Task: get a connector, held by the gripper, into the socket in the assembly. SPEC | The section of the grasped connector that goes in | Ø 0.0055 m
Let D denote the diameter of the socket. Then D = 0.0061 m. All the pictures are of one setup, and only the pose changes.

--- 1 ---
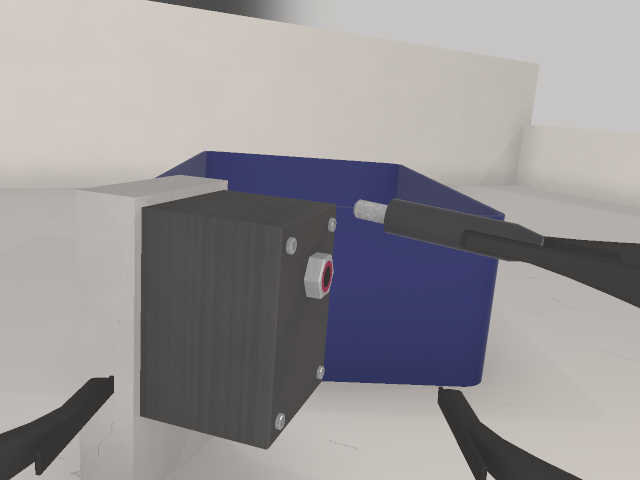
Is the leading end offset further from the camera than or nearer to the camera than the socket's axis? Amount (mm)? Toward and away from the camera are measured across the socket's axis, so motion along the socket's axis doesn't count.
further, 12.0 mm

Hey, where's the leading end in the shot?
[356, 208]

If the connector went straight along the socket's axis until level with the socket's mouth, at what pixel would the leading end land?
[348, 207]

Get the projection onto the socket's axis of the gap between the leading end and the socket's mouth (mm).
2.4 mm

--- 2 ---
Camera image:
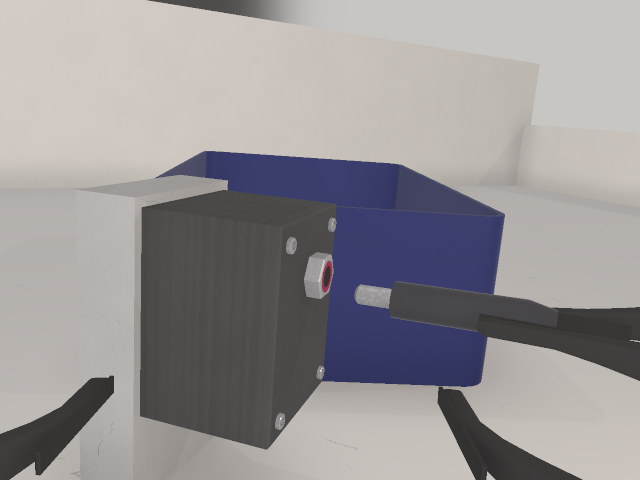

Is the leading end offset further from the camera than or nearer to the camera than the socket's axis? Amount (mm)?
further, 5.7 mm

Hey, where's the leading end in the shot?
[356, 293]

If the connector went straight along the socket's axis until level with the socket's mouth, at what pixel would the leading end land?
[330, 289]

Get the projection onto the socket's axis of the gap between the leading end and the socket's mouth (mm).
7.8 mm

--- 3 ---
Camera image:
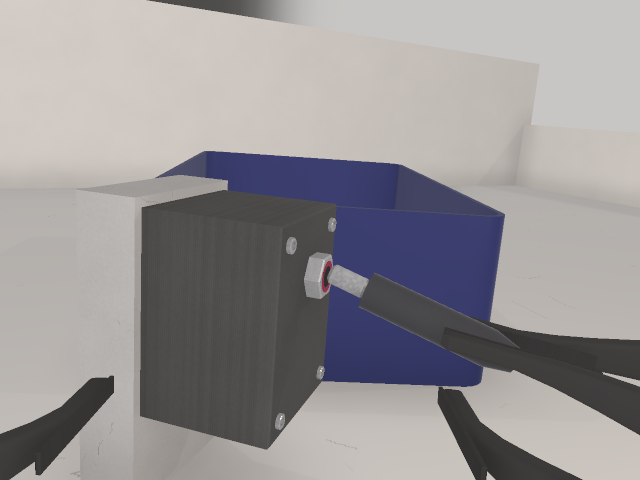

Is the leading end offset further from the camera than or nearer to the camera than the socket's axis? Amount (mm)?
nearer, 3.1 mm

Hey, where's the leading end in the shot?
[330, 272]

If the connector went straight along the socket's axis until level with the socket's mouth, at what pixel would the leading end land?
[324, 271]

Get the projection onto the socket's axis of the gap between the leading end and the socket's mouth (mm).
1.6 mm

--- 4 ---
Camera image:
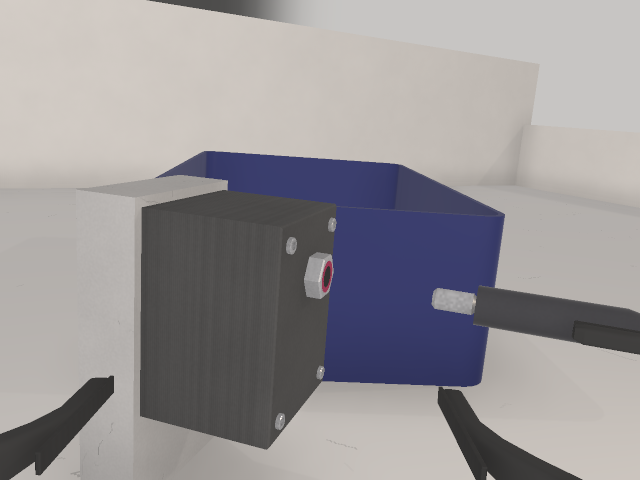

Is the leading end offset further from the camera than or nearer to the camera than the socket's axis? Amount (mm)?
nearer, 0.6 mm

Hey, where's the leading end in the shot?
[433, 297]

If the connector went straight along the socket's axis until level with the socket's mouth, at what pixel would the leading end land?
[325, 279]

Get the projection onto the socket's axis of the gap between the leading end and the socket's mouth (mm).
29.6 mm

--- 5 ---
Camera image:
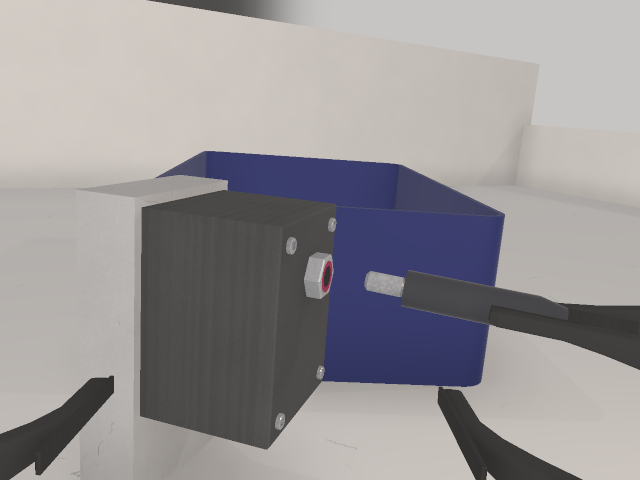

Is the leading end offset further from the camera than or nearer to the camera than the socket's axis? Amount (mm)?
further, 3.9 mm

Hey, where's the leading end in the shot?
[366, 280]

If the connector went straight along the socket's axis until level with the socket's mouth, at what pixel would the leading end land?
[331, 274]

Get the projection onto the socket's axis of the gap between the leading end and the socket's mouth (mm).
10.2 mm

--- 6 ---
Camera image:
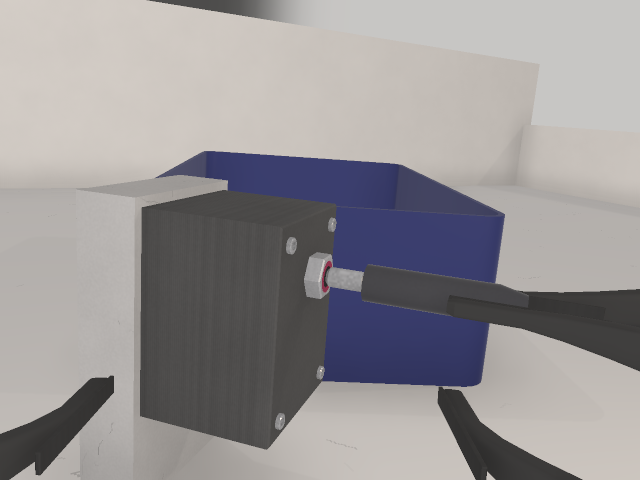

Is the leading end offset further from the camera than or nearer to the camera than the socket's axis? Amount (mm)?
0.0 mm

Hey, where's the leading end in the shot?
[327, 276]

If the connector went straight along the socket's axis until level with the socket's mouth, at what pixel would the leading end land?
[327, 276]

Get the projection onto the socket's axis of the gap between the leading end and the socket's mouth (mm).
0.2 mm

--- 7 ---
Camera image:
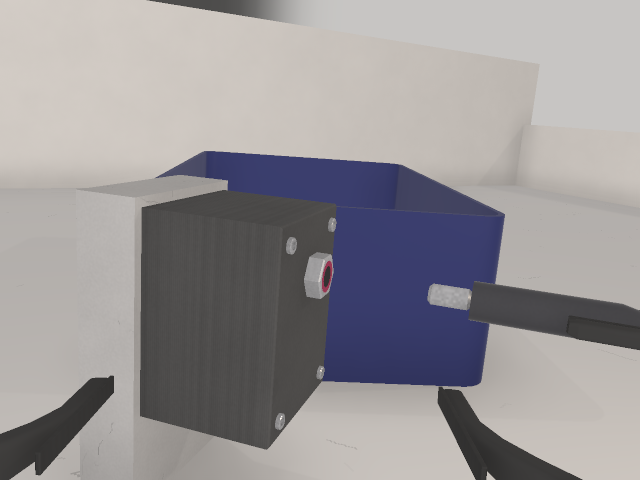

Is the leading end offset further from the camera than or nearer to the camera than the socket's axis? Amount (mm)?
0.0 mm

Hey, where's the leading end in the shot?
[428, 293]

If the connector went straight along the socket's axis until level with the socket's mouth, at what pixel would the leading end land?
[327, 276]

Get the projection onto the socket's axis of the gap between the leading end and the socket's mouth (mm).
28.3 mm

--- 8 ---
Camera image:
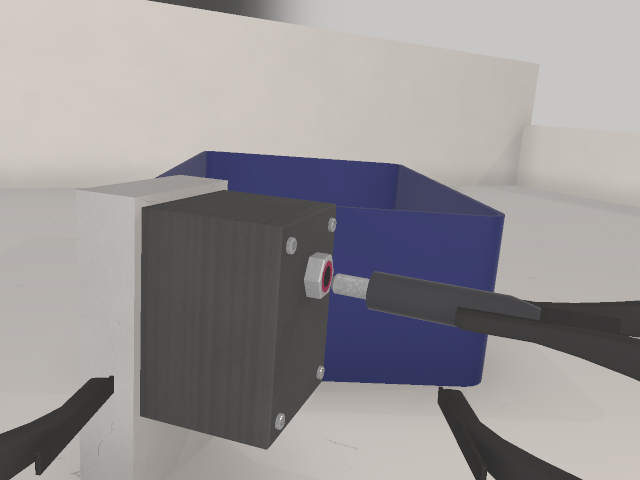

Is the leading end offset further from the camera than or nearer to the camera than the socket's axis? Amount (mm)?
nearer, 3.1 mm

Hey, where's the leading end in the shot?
[333, 282]

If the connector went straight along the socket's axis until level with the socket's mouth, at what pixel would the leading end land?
[323, 280]

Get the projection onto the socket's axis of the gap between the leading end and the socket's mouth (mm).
3.0 mm
